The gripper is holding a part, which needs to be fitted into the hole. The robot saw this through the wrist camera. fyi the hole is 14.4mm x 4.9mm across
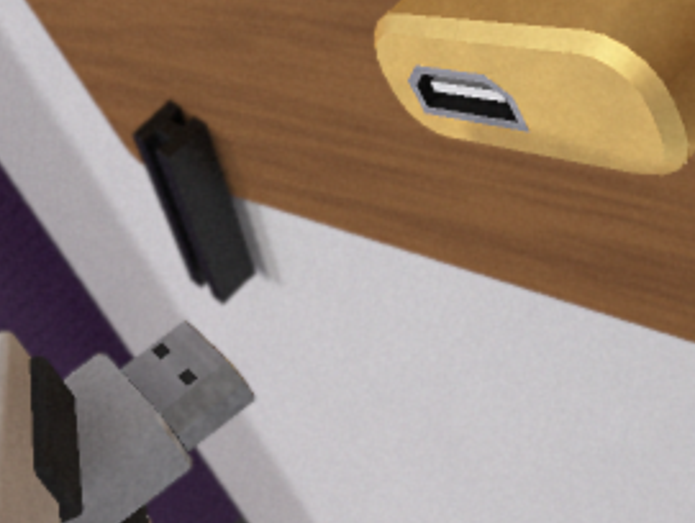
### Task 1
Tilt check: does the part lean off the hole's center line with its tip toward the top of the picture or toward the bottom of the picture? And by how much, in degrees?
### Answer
7° down

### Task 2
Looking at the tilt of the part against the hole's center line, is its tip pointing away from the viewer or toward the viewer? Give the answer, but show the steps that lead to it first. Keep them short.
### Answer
Tip at (216, 353)
10 mm back along its center line: (139, 412)
If it were straight, that would be at (147, 419)
The difference has a component of 1.8 px away from the viewer
At about 1.61 px/mm, that's 1.8 / 1.61 = 1.1 mm
Its rear end leans asin(1.1 / 10) = 6° that way, so its tip points toward the viewer
Answer: toward

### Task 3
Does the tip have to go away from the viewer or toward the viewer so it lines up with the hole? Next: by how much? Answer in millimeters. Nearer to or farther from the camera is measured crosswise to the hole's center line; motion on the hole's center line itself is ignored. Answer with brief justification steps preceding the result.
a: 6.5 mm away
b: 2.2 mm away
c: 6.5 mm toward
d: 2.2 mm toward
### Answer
Tip at (216, 353), hole at (462, 96)
Gap along the axis ≈ 38.6 mm
Pushed straight in, it lands at (464, 112)
Its miss has a component of 9.9 px away from the viewer
Scale that way ≈ 4.46 px/mm
Offset = 9.9 / 4.46 = 2.2 mm
Answer: d
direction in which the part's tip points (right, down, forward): [0.79, -0.61, 0.08]
